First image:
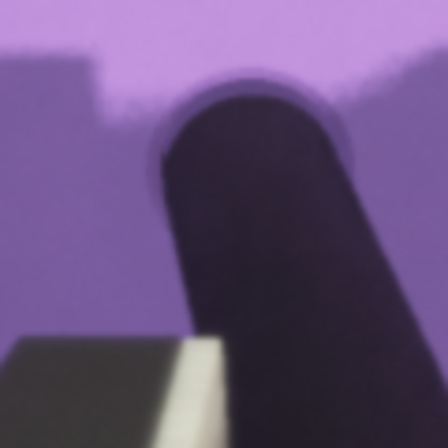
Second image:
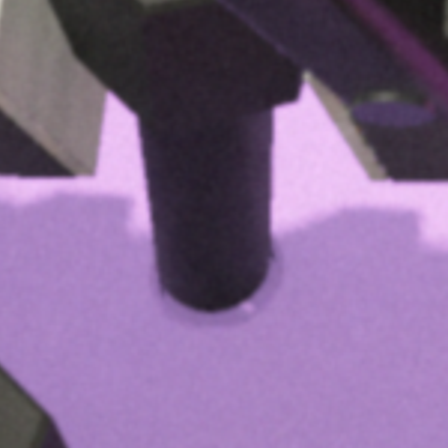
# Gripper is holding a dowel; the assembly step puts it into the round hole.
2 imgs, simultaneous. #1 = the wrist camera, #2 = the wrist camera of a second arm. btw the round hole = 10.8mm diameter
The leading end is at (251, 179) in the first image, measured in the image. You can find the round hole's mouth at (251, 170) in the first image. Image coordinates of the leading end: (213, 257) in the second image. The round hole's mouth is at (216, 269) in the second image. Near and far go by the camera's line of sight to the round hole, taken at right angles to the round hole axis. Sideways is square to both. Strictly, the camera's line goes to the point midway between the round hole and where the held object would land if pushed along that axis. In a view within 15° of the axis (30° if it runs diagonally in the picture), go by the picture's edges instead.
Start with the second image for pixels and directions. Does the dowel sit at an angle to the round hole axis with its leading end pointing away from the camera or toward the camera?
Away

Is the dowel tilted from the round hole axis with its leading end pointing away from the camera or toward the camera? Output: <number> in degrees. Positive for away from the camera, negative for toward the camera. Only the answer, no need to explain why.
+10

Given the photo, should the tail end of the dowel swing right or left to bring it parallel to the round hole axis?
Left
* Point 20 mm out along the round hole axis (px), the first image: (242, 246)
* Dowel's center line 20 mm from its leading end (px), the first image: (296, 310)
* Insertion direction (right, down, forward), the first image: [-0.08, -0.20, 0.98]
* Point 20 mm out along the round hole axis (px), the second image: (186, 166)
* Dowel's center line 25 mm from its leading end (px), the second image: (208, 164)
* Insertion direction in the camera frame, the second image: [-0.04, 0.59, 0.81]
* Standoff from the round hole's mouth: 2.6 mm
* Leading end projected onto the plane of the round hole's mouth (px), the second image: (217, 269)
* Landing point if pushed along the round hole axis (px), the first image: (252, 170)

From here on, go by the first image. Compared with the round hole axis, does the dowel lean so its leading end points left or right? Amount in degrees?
8 degrees left

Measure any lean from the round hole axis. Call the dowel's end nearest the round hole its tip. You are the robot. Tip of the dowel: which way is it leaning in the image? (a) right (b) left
b
